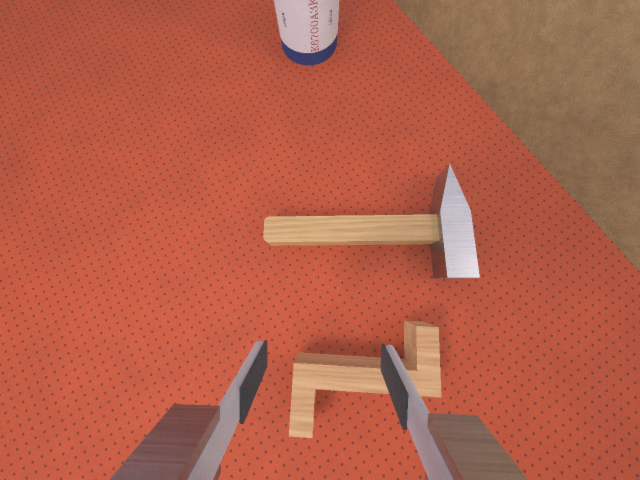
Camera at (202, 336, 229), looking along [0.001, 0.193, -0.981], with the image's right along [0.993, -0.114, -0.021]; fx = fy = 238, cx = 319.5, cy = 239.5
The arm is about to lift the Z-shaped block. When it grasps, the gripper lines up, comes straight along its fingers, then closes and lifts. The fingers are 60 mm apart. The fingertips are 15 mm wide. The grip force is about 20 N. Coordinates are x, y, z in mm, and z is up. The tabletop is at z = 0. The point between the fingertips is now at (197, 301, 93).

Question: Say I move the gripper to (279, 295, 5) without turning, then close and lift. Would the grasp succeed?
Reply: Yes.

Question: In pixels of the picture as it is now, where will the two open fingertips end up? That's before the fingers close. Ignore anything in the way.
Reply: (382, 322) and (450, 323)

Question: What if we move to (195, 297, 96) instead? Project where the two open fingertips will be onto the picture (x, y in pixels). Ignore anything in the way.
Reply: (263, 363) and (379, 366)

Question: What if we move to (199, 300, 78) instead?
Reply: (277, 347) and (378, 350)
